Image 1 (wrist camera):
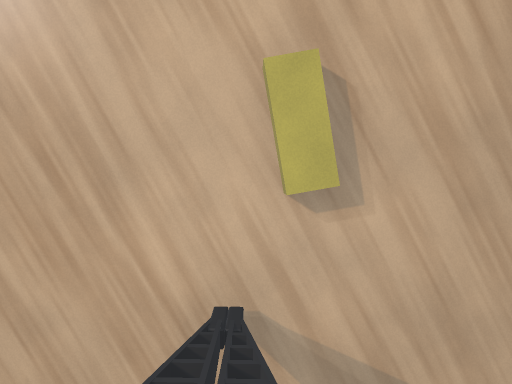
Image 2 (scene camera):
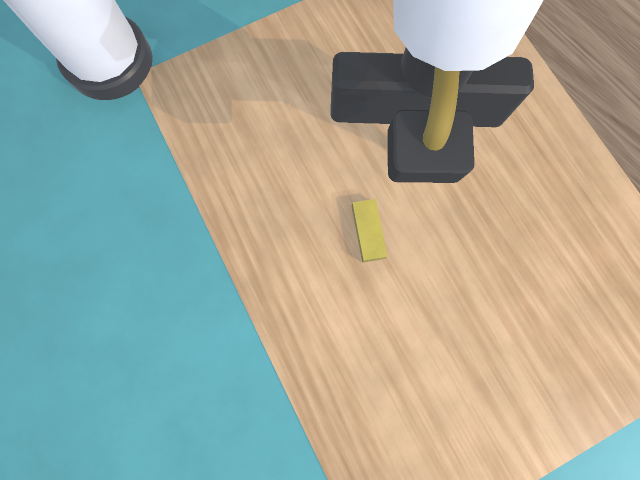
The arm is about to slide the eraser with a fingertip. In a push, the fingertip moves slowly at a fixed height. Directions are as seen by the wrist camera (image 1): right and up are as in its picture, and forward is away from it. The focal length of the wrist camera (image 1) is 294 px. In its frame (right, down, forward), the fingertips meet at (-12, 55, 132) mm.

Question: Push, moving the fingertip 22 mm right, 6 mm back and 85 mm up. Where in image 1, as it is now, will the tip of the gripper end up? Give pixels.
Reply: (277, 121)

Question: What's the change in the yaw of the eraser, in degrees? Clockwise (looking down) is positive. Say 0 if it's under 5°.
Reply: 0

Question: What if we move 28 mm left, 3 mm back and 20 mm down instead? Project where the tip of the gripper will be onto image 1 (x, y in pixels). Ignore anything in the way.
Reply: (164, 363)

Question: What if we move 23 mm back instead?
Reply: (222, 341)

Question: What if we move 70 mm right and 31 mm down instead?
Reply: (385, 383)

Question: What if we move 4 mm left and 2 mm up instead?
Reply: (218, 310)
